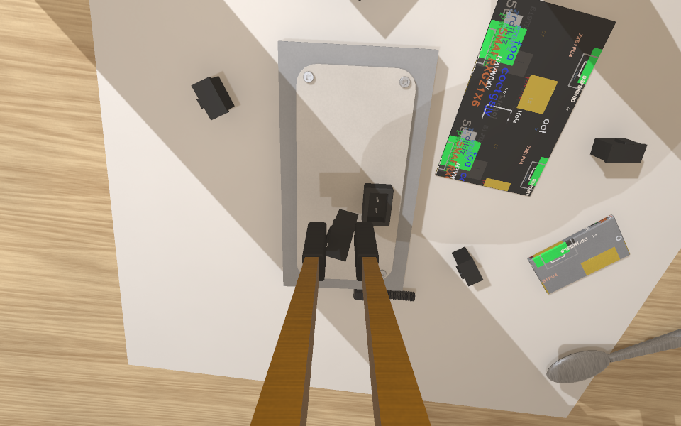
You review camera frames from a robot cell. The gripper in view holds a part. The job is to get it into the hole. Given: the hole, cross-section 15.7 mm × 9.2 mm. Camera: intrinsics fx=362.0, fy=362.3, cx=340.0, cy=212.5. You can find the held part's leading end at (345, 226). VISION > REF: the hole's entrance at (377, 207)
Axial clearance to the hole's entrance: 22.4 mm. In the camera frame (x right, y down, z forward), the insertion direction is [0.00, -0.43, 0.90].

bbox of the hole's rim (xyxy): [367, 192, 388, 222]
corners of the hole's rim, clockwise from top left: (369, 192), (388, 193), (385, 222), (367, 221)
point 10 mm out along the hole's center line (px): (379, 216)
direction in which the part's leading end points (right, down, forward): [0.18, -0.42, 0.89]
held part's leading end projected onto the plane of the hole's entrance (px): (344, 205)
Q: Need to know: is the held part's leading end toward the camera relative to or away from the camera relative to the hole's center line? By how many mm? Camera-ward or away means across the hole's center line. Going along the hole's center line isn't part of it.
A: toward, 3.7 mm
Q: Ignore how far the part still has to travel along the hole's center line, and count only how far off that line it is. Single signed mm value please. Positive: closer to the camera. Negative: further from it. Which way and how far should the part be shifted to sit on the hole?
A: -3.7
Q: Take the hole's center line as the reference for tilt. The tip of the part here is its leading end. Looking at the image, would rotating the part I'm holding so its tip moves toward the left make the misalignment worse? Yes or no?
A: No
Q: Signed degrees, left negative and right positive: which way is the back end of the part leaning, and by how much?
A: -9.9°
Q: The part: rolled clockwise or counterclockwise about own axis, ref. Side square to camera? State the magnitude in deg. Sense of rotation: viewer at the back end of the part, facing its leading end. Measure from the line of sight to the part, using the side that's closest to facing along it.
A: counterclockwise, 4.7°
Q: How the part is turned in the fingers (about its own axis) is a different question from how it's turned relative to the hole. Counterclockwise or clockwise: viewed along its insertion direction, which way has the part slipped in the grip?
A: It has slipped clockwise in the grip.
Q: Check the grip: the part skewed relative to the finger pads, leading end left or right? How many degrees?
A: right, 10.1°
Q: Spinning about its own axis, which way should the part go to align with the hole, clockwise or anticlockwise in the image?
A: It should go anticlockwise.
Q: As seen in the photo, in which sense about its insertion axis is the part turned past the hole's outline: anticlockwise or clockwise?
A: clockwise
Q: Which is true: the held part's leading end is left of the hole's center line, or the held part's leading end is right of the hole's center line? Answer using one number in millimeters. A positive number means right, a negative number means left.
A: -15.9
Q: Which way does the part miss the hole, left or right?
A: left
